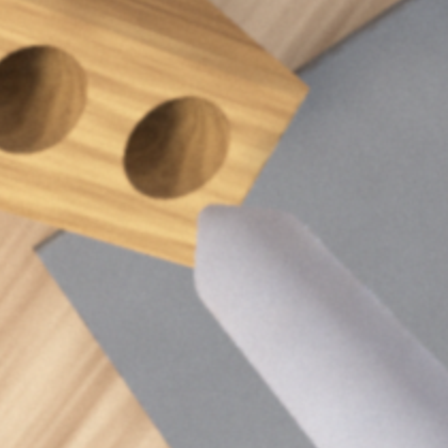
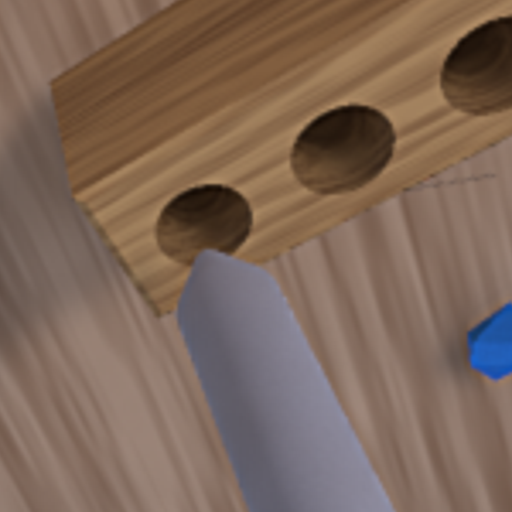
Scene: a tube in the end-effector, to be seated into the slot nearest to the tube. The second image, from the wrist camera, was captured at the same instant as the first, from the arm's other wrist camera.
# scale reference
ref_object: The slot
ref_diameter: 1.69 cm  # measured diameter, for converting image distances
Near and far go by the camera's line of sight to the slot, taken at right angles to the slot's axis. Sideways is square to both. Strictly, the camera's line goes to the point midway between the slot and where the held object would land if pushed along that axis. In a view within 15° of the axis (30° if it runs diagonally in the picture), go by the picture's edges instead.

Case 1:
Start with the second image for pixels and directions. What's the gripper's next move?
Tilt the tube's rear end 3° to the left, pivoting on its tip. Move the tube 1.2 mm to the right and 3.0 mm further from the camera. Then push it straight in.
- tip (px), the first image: [211, 216]
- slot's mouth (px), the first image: [177, 149]
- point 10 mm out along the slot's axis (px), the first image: [203, 179]
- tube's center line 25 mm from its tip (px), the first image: [285, 300]
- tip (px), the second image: [207, 259]
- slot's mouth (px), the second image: [203, 226]
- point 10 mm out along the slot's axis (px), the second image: [213, 255]
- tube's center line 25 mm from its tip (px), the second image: [244, 343]
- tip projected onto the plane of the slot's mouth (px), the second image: [192, 215]
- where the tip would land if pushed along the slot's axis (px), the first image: [170, 169]
